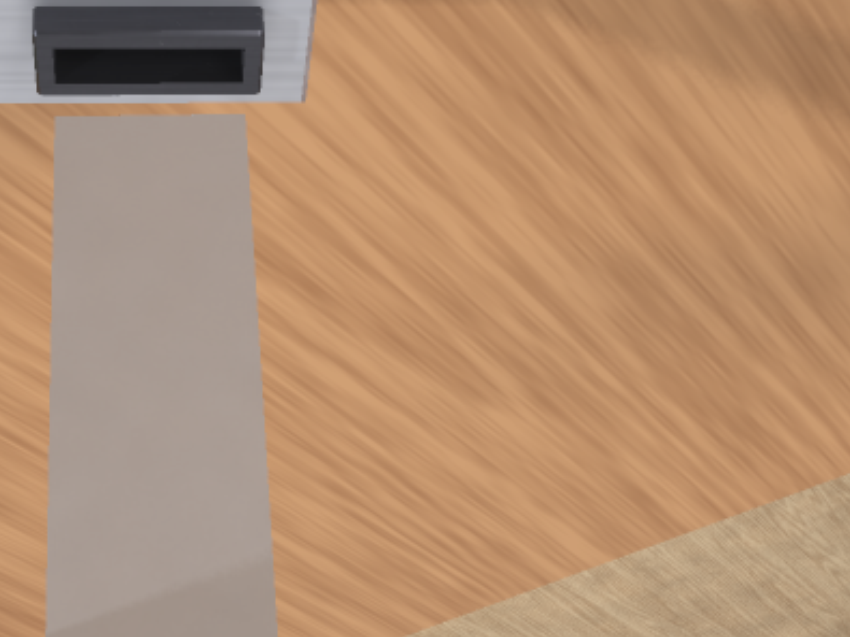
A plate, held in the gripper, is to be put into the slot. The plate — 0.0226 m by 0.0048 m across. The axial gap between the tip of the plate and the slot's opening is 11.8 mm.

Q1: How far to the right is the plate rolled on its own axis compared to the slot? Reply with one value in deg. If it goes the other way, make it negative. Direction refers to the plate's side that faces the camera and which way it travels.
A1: -0.9
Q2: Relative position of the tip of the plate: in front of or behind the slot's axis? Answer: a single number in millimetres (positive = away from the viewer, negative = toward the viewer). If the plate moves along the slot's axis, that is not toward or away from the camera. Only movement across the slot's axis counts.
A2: -1.3
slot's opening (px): [149, 65]
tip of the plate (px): [150, 128]
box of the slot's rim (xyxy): [52, 47, 245, 83]
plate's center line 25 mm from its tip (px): [154, 293]
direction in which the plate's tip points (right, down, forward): [-0.03, -0.87, 0.49]
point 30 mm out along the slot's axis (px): [153, 254]
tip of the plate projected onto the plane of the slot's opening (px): [148, 57]
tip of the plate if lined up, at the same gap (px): [150, 136]
